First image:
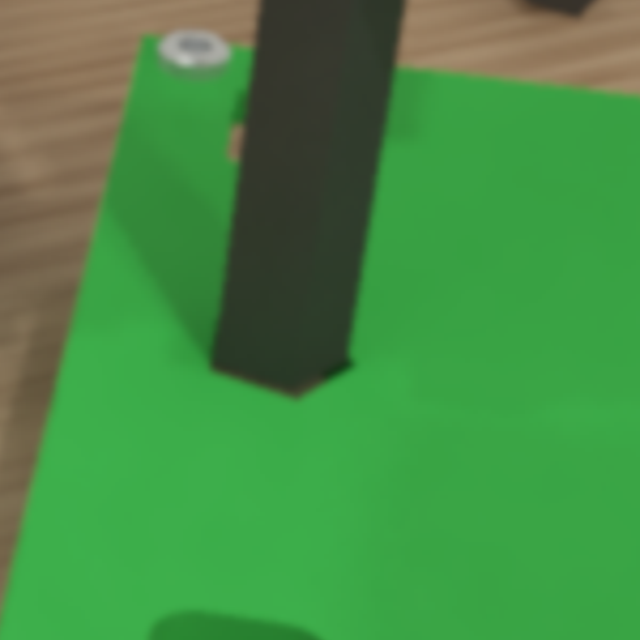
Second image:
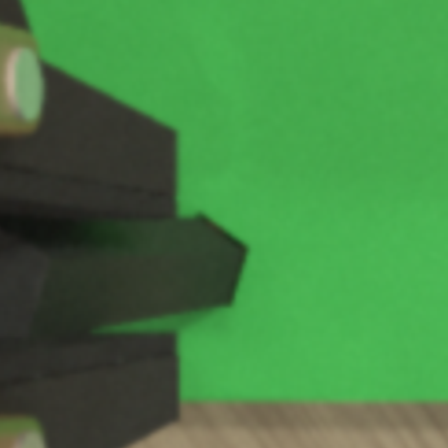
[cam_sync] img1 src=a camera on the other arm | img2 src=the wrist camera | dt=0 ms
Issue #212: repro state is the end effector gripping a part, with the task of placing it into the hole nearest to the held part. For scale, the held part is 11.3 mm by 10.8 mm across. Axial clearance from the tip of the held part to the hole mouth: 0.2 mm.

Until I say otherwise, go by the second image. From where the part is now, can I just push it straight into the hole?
Yes. It's lined up and straight, so guide it straight in.
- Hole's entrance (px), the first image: [277, 354]
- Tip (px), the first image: [274, 351]
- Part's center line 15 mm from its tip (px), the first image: [297, 192]
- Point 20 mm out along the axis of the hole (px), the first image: [308, 139]
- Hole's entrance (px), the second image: [200, 264]
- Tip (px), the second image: [199, 266]
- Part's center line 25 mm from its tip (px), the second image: [134, 271]
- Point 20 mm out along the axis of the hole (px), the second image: [151, 268]
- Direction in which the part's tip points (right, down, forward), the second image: [0.13, -0.05, 0.99]
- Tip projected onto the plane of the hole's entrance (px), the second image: [199, 266]
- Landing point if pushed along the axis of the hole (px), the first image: [274, 353]
